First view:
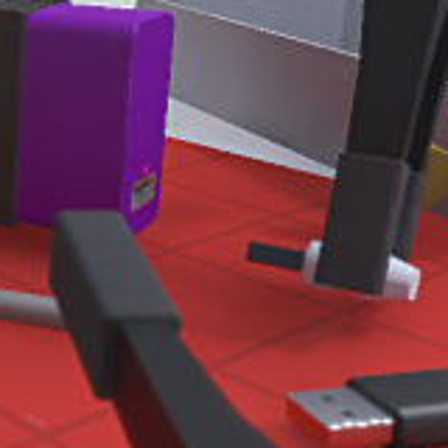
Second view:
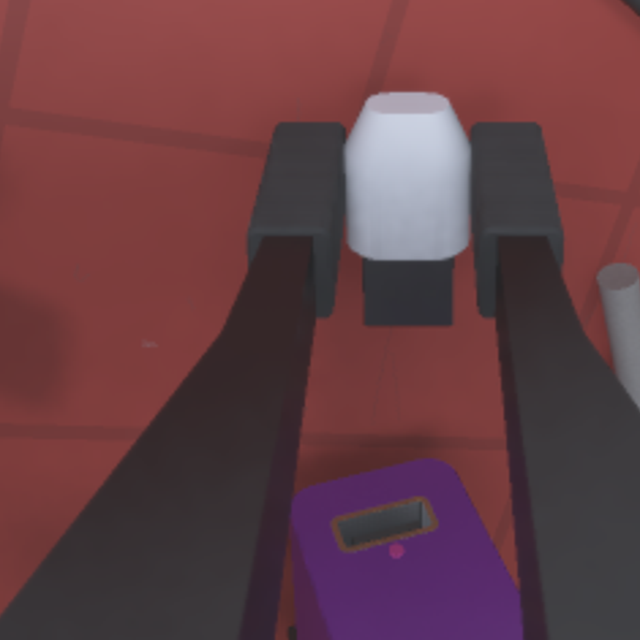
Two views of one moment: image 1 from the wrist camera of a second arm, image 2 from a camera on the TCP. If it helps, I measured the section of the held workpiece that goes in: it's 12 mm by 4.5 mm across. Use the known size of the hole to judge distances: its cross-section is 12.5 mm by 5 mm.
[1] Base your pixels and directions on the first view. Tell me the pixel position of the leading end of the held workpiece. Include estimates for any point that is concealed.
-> [253, 251]
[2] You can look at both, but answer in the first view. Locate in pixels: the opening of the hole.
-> [143, 191]
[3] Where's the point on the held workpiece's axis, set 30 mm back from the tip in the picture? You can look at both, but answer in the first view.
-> [402, 282]
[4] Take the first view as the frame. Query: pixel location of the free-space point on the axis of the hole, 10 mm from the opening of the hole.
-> [184, 199]
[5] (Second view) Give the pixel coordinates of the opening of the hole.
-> [384, 523]
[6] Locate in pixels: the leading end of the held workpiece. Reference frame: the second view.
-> [408, 317]
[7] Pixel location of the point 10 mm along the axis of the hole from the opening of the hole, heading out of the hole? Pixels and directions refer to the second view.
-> [383, 467]
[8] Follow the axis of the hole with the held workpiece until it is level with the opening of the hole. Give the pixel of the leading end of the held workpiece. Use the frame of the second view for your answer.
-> [409, 479]
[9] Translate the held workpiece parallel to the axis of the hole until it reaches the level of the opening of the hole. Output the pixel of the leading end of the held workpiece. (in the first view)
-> [131, 225]
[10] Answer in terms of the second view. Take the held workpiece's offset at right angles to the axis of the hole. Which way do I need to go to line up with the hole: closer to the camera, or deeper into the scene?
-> Closer to the camera.
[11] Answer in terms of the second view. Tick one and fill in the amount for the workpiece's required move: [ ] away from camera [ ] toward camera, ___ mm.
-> Toward camera, 8 mm
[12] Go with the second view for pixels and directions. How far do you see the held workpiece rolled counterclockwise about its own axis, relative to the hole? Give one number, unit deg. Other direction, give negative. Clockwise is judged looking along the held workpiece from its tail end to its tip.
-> -19
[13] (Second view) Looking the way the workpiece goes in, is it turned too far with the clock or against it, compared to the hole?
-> With it
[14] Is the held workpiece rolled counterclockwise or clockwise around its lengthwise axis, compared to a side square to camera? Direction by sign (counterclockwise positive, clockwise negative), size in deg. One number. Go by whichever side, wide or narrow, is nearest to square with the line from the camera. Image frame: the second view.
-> -1
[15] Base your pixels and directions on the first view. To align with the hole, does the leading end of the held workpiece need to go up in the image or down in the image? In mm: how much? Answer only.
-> Up, 9 mm
